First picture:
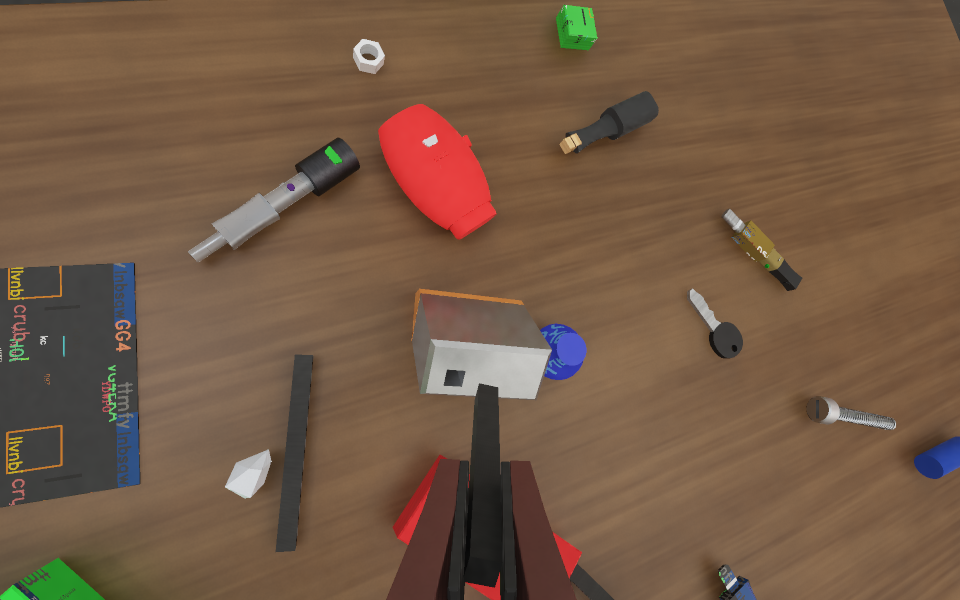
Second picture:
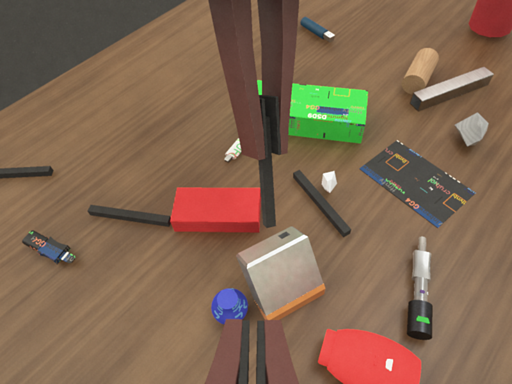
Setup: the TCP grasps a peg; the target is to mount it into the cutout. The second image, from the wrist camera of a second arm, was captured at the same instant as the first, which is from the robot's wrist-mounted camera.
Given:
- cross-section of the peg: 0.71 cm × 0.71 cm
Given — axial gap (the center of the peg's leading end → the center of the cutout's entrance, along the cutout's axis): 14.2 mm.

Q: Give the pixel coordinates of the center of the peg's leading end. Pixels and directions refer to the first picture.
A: [486, 393]
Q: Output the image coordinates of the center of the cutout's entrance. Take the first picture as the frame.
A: [454, 378]
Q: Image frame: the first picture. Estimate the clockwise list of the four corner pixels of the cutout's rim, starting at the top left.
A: [446, 369], [465, 370], [461, 386], [443, 385]
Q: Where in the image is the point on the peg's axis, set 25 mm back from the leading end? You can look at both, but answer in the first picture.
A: [485, 433]
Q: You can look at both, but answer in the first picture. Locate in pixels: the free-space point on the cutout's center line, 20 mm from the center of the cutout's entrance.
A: [463, 411]
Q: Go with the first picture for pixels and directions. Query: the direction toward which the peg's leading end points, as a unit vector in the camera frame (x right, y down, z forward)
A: [0.01, -0.32, 0.95]
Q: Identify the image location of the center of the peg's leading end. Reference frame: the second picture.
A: [269, 225]
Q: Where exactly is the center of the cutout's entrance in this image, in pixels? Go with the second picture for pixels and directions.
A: [284, 235]
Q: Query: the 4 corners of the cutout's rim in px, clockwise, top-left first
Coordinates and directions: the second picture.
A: [277, 235], [286, 231], [290, 234], [281, 239]
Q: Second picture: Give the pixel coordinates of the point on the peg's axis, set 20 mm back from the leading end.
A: [267, 198]
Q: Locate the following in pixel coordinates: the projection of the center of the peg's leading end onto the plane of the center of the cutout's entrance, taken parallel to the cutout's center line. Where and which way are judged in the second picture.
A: [275, 242]
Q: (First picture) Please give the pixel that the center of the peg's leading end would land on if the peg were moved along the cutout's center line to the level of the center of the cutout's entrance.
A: [478, 371]
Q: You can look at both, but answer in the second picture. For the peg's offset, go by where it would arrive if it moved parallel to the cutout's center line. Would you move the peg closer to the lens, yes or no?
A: No
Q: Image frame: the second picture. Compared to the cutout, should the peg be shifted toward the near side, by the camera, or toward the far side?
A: Toward the far side, 6.0 mm.
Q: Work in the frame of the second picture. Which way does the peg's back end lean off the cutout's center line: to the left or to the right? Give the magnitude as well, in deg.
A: 15° right
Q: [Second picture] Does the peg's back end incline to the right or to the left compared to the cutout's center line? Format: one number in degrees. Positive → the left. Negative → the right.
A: -15
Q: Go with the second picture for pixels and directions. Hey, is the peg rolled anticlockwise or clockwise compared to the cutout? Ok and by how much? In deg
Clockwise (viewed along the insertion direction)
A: 1° clockwise
